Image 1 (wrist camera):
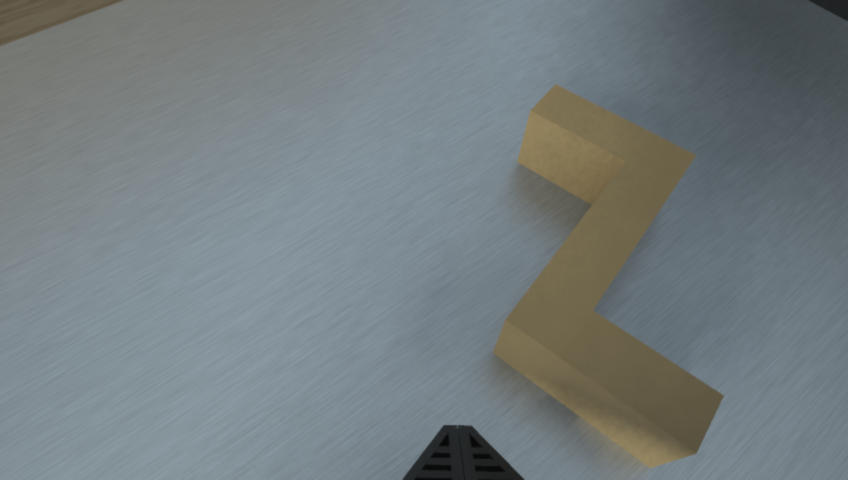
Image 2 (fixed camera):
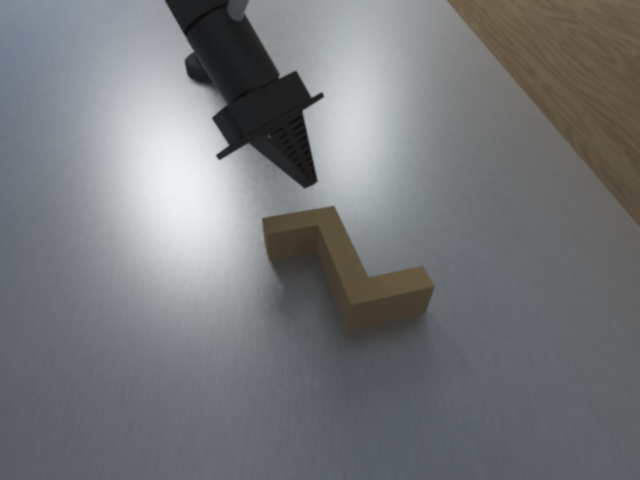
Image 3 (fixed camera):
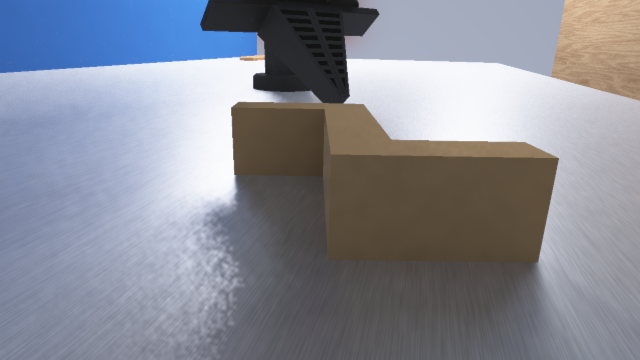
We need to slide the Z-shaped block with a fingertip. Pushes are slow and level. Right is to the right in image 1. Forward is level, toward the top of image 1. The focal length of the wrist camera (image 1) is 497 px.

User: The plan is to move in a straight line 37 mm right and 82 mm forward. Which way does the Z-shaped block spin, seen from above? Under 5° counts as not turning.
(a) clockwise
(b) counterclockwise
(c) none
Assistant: a

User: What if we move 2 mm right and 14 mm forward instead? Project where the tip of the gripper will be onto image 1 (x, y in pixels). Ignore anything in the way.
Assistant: (463, 398)

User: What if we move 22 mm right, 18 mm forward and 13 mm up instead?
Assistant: (533, 373)

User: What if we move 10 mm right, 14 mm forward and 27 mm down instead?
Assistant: (479, 417)
